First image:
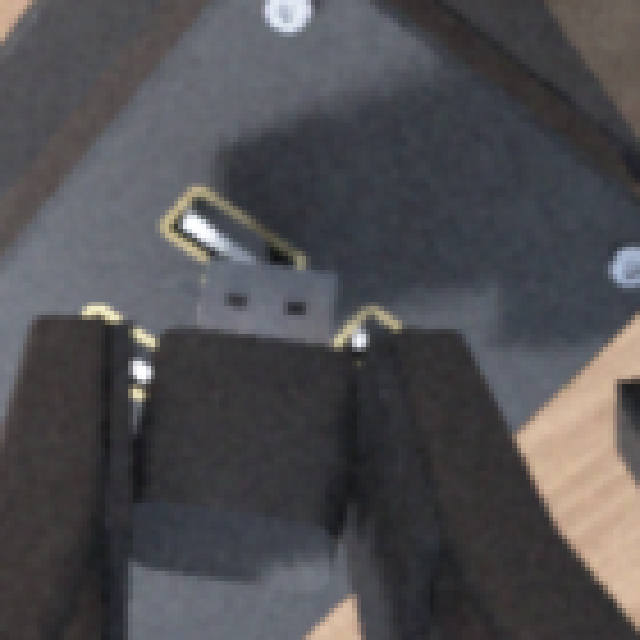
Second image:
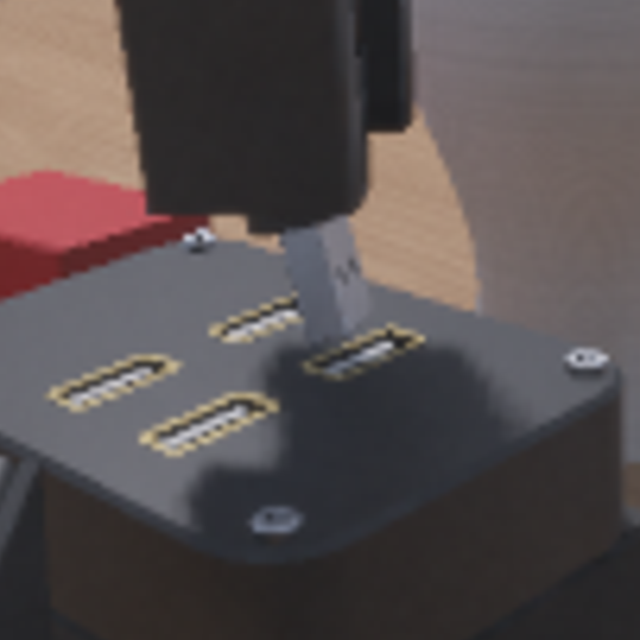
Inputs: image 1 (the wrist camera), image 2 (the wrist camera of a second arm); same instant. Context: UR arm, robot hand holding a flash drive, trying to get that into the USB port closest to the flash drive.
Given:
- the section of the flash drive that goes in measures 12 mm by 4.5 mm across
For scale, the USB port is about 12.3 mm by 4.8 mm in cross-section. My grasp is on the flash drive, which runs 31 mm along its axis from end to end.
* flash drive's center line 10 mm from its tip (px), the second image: [316, 236]

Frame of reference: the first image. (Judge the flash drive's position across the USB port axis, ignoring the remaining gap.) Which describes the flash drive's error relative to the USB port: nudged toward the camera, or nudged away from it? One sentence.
It's nudged away from the camera.

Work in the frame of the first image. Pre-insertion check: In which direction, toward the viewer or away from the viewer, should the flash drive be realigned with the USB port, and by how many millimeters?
Toward the viewer, 2.1 mm
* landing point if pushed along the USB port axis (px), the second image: [344, 365]
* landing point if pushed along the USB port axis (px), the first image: [267, 260]
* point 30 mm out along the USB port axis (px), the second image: [344, 77]
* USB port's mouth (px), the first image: [233, 245]
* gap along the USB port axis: 4.3 mm

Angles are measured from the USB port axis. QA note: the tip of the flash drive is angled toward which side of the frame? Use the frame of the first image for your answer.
Right

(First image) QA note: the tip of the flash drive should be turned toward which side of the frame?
Left
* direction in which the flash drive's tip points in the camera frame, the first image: [0.17, -0.61, 0.78]

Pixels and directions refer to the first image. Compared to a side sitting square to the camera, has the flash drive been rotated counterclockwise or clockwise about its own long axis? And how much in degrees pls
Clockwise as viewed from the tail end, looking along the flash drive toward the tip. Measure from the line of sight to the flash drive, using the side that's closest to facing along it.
counterclockwise, 2.7°
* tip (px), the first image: [271, 281]
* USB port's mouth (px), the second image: [364, 352]
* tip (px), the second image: [341, 328]

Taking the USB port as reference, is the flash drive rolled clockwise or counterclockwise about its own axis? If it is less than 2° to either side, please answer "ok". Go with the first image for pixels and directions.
counterclockwise

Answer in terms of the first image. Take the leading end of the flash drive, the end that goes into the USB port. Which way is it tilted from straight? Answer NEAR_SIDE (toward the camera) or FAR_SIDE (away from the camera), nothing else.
NEAR_SIDE

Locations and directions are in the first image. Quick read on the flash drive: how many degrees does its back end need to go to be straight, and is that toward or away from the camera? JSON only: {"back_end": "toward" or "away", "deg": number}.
{"back_end": "toward", "deg": 11.2}
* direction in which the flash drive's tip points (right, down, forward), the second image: [0.25, 0.95, 0.19]
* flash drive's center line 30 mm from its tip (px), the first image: [230, 532]
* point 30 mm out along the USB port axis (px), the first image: [253, 422]
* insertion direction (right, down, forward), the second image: [0.06, 0.92, 0.39]
